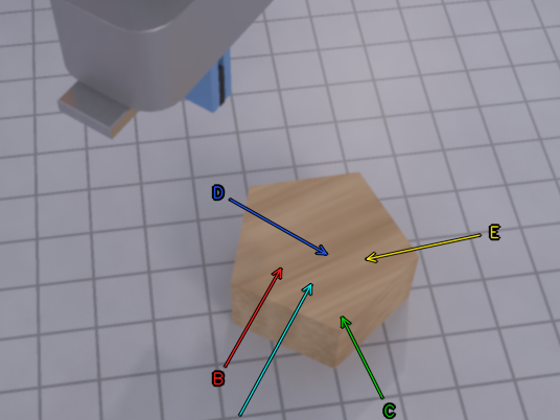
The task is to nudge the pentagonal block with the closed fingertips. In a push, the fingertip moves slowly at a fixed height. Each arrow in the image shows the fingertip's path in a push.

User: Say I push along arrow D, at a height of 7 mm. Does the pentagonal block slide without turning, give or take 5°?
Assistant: No.
